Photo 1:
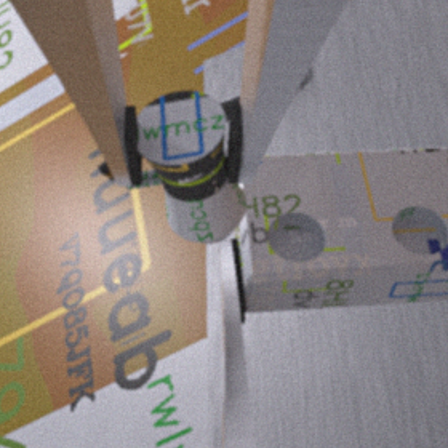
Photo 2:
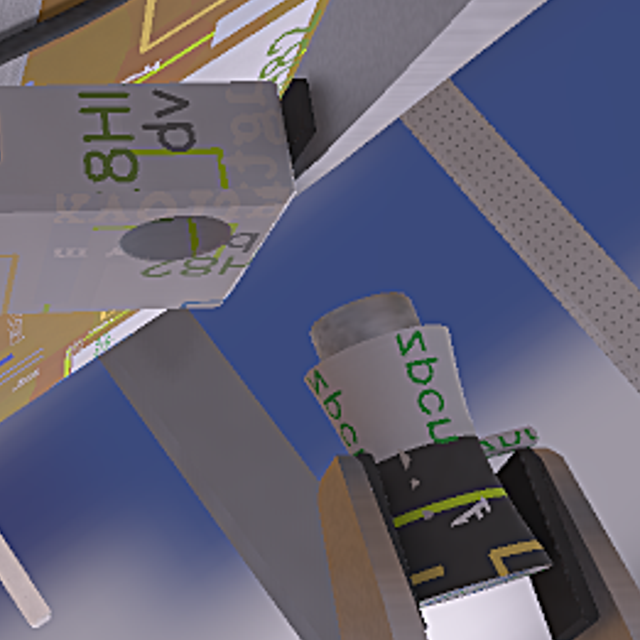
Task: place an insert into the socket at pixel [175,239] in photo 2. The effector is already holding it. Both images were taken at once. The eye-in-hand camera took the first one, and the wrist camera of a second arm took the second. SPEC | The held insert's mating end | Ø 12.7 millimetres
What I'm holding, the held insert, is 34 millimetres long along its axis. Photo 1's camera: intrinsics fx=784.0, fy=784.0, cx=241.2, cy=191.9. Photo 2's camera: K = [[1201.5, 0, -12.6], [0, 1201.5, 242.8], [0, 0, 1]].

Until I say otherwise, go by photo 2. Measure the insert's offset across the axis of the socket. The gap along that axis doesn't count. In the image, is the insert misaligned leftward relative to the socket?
No
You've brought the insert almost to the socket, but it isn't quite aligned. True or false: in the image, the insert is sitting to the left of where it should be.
False
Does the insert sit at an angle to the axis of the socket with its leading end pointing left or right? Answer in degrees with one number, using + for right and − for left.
-11
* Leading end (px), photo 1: x=210, y=220
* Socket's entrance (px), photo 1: x=296, y=236
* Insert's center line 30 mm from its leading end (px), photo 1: x=183, y=140
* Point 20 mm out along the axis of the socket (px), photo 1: x=306, y=187
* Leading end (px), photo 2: x=358, y=313
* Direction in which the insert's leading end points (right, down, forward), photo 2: [-0.25, -0.88, 0.41]
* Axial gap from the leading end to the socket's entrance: 11.8 mm
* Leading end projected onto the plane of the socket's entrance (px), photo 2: x=341, y=227
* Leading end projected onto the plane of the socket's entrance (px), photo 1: x=210, y=248
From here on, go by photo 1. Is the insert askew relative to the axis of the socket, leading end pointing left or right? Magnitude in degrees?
Right, 11°
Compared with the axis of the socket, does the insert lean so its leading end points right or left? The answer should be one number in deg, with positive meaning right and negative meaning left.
11
